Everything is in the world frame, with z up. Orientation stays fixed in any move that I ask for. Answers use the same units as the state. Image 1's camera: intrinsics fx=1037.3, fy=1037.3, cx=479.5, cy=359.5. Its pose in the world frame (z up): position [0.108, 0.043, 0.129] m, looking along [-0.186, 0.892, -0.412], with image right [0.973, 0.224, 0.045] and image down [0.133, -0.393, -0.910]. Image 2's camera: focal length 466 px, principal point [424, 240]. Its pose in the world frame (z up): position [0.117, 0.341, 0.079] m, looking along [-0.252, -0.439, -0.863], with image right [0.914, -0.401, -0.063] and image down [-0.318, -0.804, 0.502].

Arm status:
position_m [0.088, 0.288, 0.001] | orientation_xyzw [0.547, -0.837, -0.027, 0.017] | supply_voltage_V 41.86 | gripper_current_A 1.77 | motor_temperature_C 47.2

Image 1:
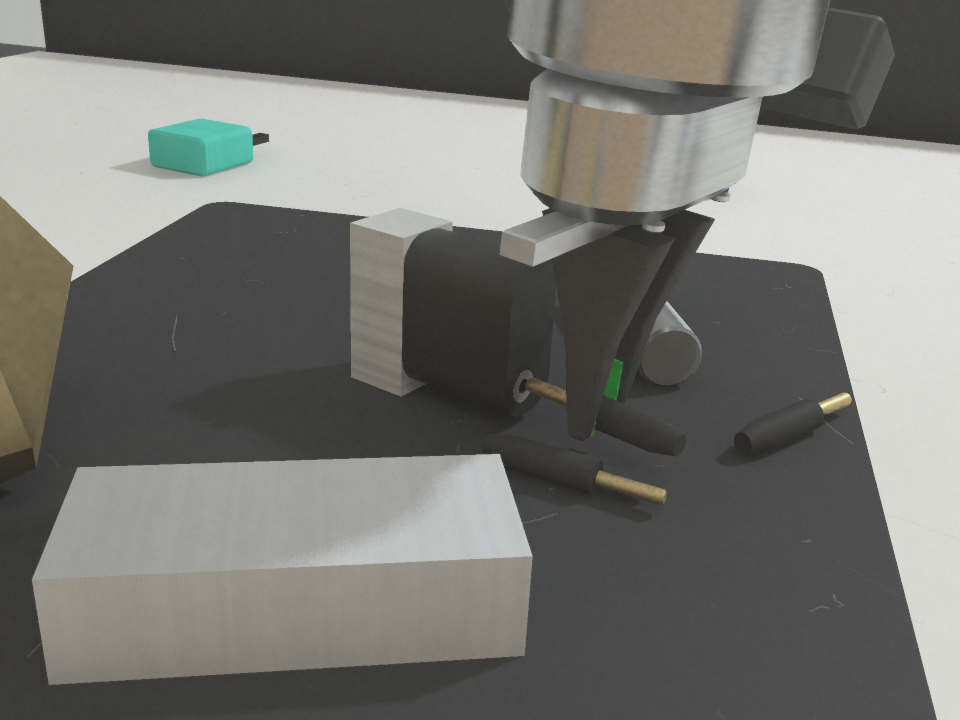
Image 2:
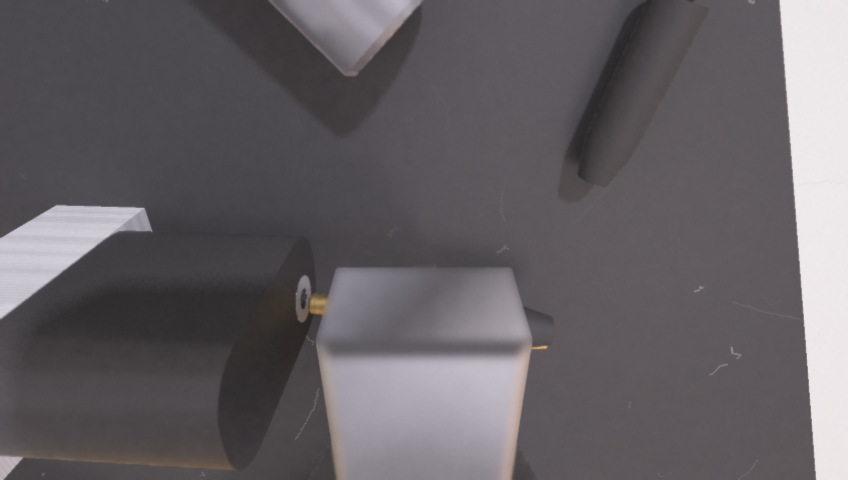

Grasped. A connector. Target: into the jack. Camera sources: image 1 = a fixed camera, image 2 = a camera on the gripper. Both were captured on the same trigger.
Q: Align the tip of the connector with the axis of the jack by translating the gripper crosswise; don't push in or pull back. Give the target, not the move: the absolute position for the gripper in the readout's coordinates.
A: [0.088, 0.288, 0.000]
